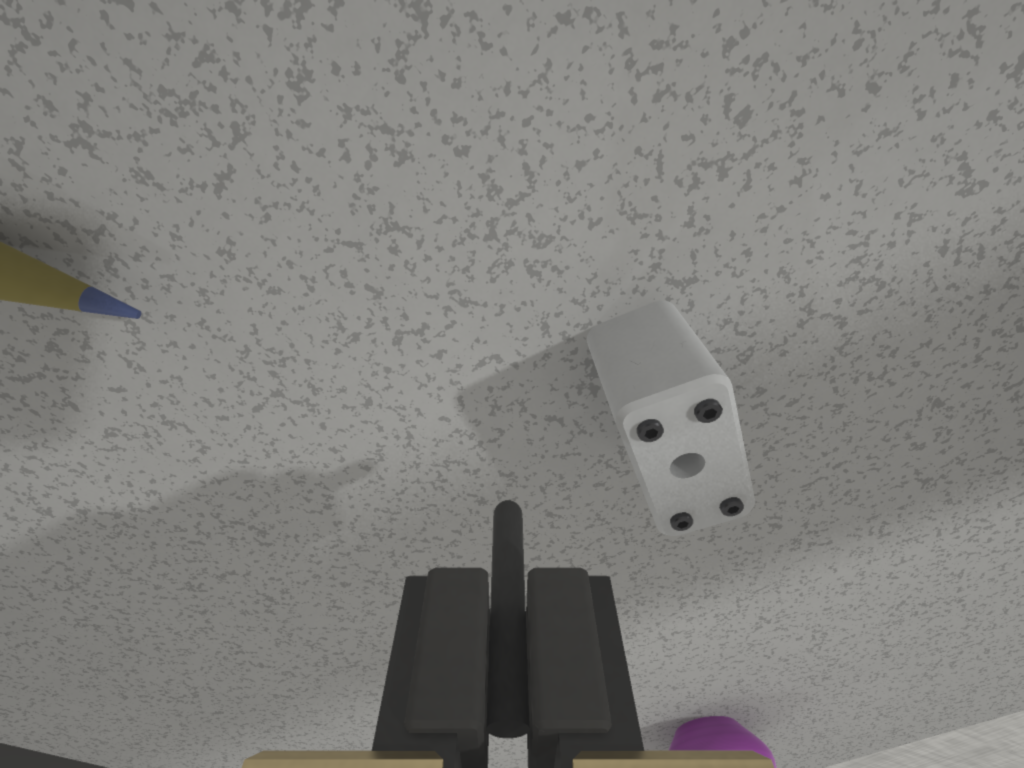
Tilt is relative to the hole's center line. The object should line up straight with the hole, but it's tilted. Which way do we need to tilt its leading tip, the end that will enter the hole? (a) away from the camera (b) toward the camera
b
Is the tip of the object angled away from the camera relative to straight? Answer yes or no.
yes
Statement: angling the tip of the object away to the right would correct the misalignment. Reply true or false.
false
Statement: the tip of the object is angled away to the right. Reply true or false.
true
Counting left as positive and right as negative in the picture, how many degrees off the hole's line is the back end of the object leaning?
2.1°
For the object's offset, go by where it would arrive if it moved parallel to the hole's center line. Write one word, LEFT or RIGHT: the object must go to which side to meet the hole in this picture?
RIGHT
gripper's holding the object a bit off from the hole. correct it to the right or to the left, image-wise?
to the right
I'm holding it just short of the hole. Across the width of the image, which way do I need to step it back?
To the right.
